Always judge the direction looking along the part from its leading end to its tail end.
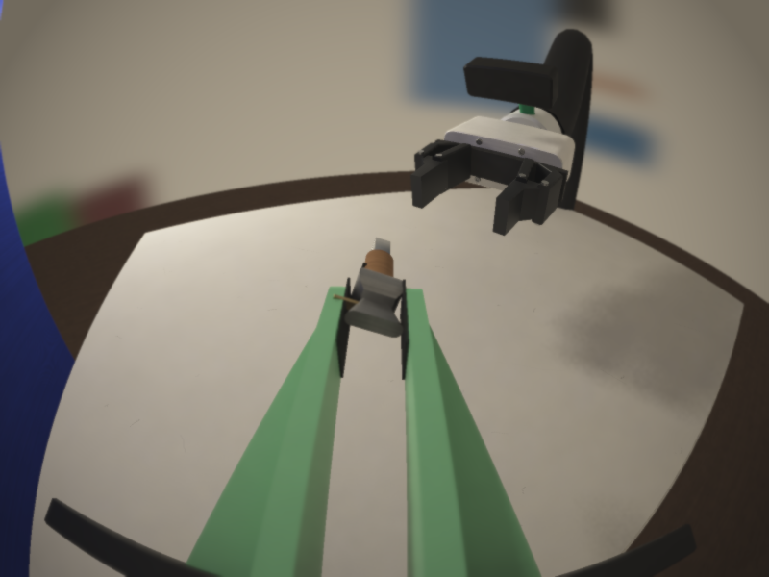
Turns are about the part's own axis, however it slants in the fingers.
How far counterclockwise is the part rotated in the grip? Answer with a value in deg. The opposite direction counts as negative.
17

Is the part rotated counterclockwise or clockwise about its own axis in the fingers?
counterclockwise
